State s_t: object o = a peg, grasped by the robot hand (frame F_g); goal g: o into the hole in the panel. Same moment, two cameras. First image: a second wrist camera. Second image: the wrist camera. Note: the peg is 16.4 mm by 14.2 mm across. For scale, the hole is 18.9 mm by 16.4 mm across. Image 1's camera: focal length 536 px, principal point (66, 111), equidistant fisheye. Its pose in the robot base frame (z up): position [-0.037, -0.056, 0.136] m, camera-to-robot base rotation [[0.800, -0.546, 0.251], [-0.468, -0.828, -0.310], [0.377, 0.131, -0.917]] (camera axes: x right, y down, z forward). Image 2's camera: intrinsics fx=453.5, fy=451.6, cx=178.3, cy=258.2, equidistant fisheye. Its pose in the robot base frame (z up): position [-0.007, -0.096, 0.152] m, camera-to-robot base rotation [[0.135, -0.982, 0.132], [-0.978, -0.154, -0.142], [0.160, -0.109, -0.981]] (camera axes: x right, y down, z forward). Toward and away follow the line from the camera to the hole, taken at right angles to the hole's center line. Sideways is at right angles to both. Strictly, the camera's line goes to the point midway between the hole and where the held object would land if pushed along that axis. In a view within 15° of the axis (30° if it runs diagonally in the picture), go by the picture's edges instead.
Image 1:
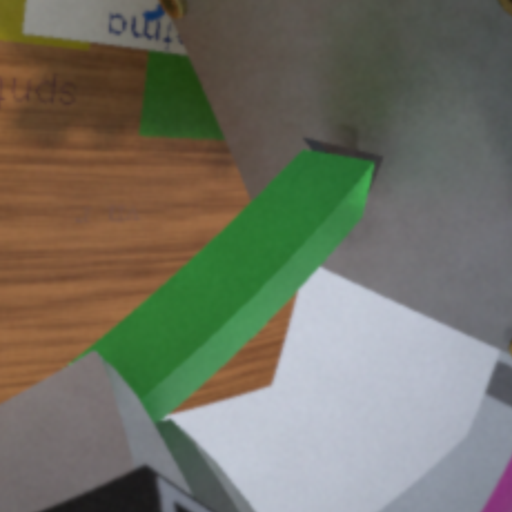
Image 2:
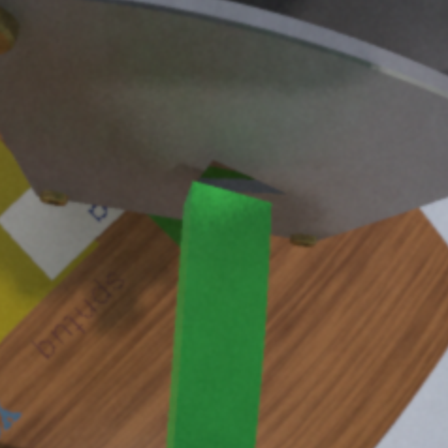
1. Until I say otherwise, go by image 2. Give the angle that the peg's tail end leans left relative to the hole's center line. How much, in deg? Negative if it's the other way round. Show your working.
Tip at (216, 197)
30 mm back along its center line: (204, 380)
If it were straight, that would be at (192, 379)
The difference has a component of 11.8 px right
At about 6.27 px/mm, that's 11.8 / 6.27 = 1.9 mm
Its tail end leans asin(1.9 / 30) = 4° that way, so its tip points left
Answer: -4
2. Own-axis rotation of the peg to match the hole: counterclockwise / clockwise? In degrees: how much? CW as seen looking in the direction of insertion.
5° clockwise
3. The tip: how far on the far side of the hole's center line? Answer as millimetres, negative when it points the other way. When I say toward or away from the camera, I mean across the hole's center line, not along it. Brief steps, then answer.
Image 2: tip at (216, 197), hole at (230, 182)
Image 1: tip at (345, 176), hole at (347, 170)
Let g be the gap along the axis, d the offset away from image 2's camera, and s the offset to the right in image 2
s ≈ -2.1 mm
In image 2 it looks 2.7 mm out along the axis: 0.95 g + 0.31 d = 2.7
In image 1 it looks 0.5 mm across the axis (down is positive): -0.53 d + 0.85 s = 0.5
Solving: g = 4.2 mm, d = -4.3 mm
Answer: -4.3
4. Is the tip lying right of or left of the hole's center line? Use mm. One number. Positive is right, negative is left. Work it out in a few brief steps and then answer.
Tip at (216, 197), hole at (230, 182)
Gap along the axis ≈ 4.3 mm
Pushed straight in, it lands at (219, 173)
Its miss has a component of 12.2 px left
Scale that way ≈ 5.82 px/mm
Offset = 12.2 / 5.82 = 2.1 mm
Answer: -2.1
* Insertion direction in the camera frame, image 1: [0.80, -0.55, 0.25]
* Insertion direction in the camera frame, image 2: [0.14, -0.98, 0.13]
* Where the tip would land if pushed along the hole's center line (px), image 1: (359, 161)
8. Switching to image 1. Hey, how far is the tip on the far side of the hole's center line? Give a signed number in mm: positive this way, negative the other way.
-4.7
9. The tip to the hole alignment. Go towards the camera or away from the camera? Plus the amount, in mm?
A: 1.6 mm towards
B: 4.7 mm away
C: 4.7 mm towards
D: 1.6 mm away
B
